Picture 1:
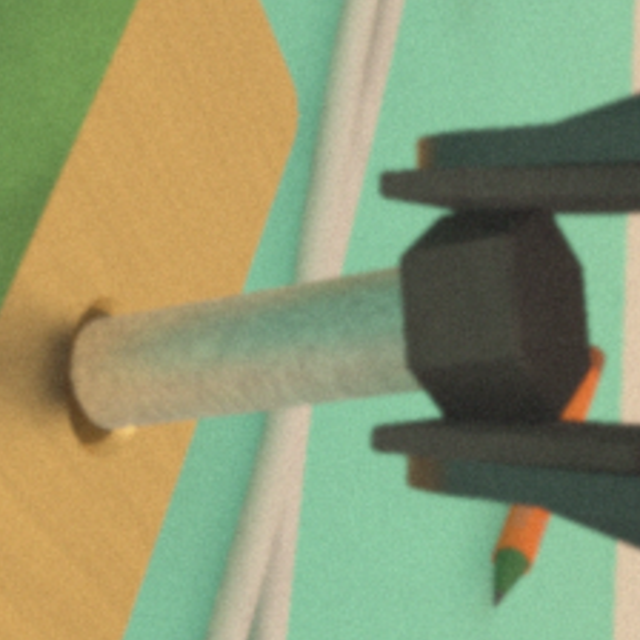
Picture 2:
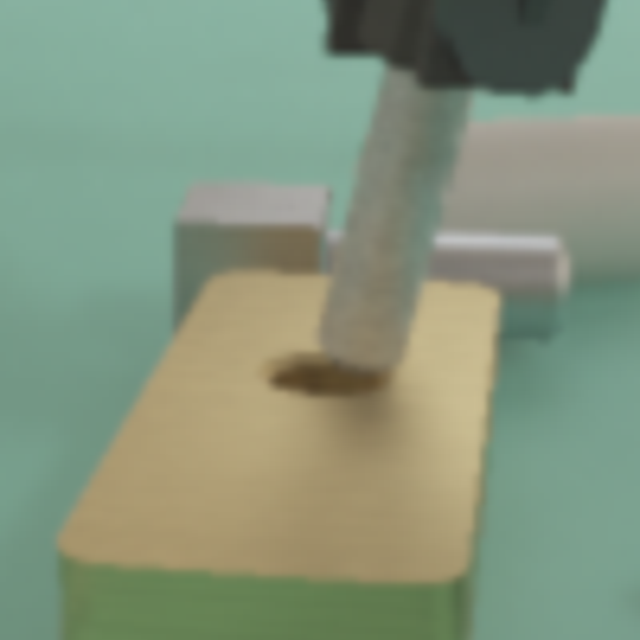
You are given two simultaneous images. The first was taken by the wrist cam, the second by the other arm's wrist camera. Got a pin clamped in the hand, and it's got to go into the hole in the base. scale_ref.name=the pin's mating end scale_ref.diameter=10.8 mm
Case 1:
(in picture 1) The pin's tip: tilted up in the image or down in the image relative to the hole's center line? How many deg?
9.0° down
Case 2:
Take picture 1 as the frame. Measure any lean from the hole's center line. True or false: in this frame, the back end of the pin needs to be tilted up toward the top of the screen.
False
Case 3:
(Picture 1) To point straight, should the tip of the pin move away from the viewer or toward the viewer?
toward
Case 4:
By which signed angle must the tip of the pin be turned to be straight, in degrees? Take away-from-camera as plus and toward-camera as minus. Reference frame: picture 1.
-8.7°
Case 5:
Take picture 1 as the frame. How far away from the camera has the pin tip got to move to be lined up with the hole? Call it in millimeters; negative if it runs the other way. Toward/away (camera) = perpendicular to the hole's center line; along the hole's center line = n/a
4.0
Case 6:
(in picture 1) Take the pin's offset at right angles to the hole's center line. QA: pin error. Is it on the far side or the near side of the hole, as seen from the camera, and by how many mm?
Near side, 4.0 mm
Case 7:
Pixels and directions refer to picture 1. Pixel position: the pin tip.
[95, 375]
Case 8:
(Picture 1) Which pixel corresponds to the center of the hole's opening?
[107, 377]
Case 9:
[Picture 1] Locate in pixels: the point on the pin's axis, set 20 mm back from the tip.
[267, 350]
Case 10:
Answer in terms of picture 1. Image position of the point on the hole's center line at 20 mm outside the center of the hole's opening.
[290, 386]
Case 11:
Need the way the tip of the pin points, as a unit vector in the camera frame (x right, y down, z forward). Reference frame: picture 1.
[-0.83, 0.12, 0.55]
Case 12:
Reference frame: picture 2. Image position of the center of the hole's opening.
[326, 373]
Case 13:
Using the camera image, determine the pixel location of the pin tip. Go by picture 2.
[356, 361]
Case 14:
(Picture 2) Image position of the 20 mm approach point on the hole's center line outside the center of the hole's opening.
[330, 208]
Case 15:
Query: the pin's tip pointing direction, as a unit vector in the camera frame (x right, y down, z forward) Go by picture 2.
[-0.28, 0.90, 0.32]
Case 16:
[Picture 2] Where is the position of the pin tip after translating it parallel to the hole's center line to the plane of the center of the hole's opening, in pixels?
[356, 368]
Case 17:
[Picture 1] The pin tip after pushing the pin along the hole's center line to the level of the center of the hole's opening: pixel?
[86, 375]
